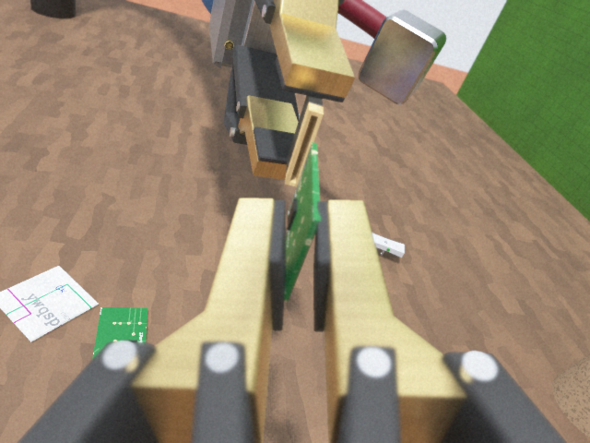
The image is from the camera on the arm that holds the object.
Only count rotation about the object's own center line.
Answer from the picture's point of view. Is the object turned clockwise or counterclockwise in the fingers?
clockwise
